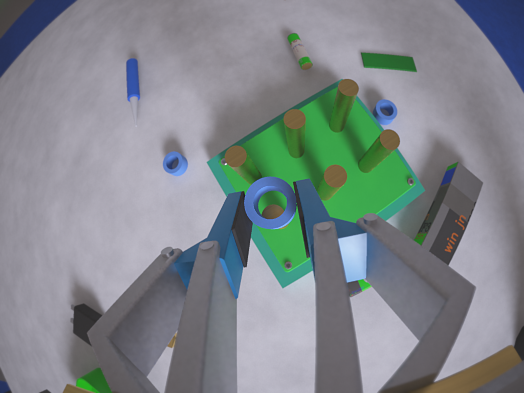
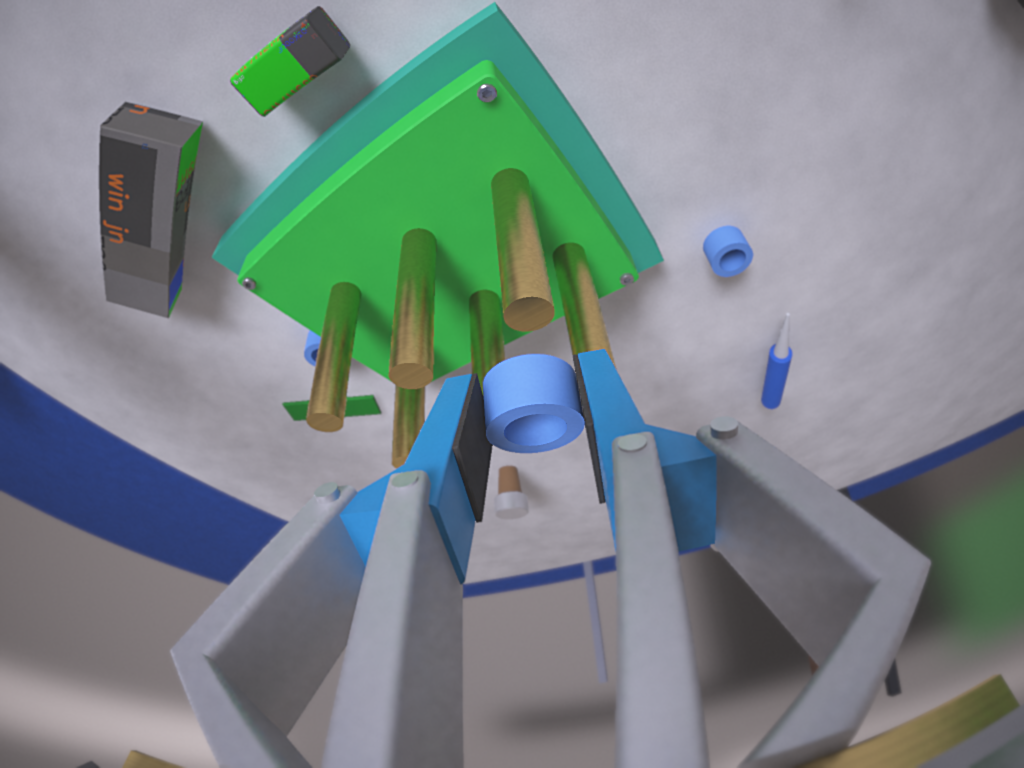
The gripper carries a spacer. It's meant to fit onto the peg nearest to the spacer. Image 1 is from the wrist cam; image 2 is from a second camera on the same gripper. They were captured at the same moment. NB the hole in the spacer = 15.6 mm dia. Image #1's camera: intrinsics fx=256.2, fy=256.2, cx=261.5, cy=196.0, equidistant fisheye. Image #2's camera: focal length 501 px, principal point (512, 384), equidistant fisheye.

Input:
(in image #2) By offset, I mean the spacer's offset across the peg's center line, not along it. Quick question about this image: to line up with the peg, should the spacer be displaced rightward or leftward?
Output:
It should be displaced rightward.
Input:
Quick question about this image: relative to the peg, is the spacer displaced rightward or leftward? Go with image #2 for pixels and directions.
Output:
It's displaced leftward.
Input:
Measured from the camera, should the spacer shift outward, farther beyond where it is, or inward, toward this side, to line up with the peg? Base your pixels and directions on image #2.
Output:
Inward
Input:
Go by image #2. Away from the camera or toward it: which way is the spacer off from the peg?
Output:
away
